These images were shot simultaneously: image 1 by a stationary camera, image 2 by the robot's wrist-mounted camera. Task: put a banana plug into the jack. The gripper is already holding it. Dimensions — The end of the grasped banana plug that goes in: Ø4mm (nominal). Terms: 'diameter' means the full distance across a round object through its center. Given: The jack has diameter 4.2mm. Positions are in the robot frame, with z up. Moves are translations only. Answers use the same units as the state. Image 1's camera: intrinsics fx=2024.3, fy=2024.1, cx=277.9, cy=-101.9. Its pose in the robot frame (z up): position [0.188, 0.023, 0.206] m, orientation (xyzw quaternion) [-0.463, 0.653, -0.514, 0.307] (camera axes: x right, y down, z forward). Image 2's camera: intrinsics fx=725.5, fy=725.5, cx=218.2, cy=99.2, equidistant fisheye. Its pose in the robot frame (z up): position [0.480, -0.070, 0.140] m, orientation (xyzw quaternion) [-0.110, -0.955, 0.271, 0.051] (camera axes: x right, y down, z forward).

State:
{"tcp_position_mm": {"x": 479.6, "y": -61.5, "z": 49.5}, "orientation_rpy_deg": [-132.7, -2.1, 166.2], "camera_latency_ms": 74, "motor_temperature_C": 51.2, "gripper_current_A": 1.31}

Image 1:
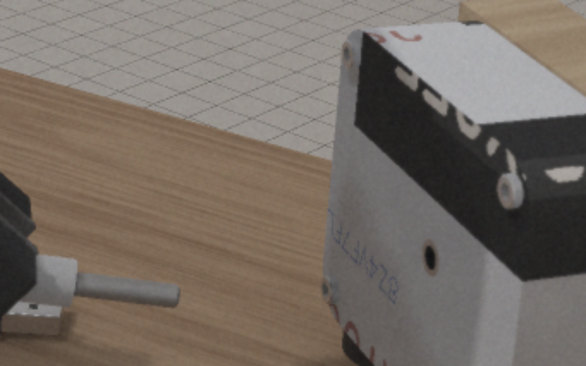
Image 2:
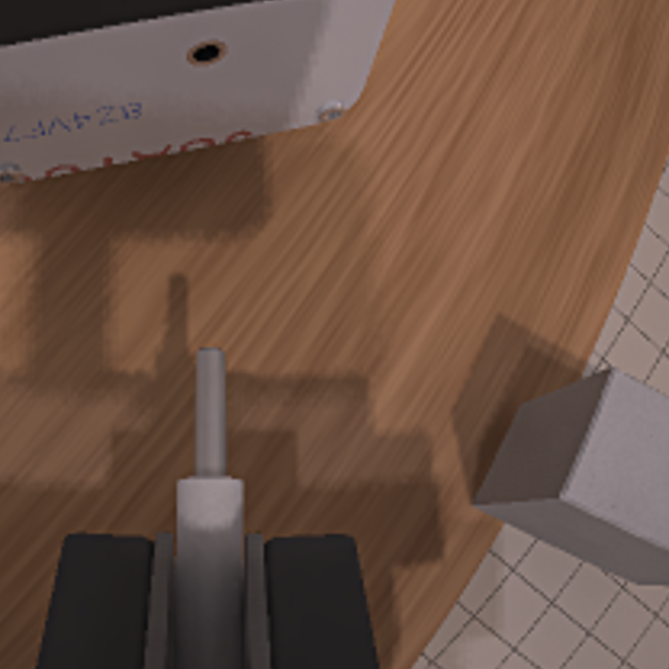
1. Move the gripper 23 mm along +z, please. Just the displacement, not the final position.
{"x": 0.0, "y": 0.0, "z": 23.0}
